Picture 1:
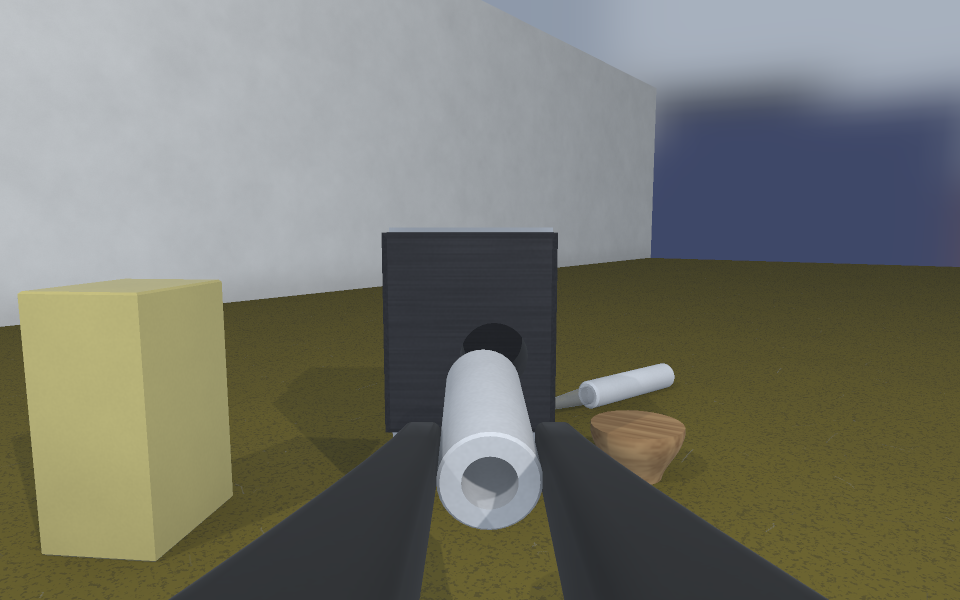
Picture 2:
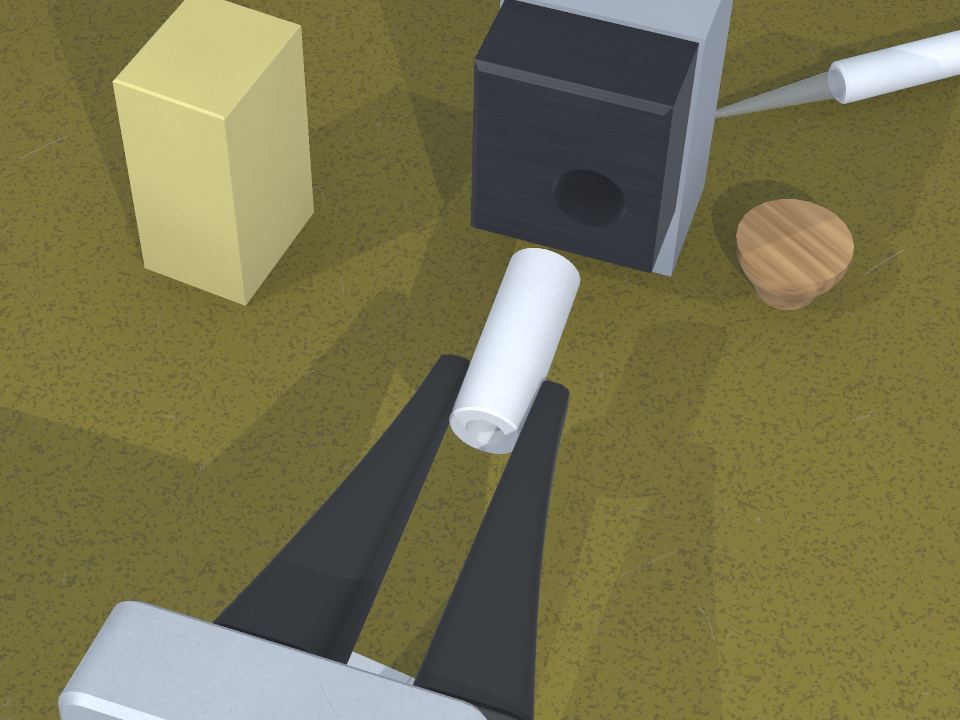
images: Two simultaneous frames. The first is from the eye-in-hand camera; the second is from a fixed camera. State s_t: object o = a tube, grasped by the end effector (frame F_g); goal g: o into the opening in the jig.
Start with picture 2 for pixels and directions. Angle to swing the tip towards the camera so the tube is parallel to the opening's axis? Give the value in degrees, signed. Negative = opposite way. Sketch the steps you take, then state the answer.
If it were straight, the tube would be seen about 49° from end-on
It's seen about 54° from end-on
Its tail end leans 54 - 49 = 5° further from the camera, so its tip points nearer to the camera
Answer: -5
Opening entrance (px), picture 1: (494, 356)
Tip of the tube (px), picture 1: (482, 385)
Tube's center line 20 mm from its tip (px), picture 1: (485, 418)
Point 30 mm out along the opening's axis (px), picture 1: (497, 383)
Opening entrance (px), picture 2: (589, 198)
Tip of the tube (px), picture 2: (545, 272)
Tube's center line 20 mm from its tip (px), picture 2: (520, 338)
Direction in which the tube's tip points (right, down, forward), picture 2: [0.30, -0.78, 0.54]
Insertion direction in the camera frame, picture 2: [0.32, -0.72, 0.61]
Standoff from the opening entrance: 25.3 mm
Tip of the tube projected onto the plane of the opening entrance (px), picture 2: (576, 199)
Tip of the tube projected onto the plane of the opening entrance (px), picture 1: (482, 361)
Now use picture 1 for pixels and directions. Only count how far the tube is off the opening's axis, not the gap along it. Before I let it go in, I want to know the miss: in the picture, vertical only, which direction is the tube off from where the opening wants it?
Down
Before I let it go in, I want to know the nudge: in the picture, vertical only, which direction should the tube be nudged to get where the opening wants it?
Up
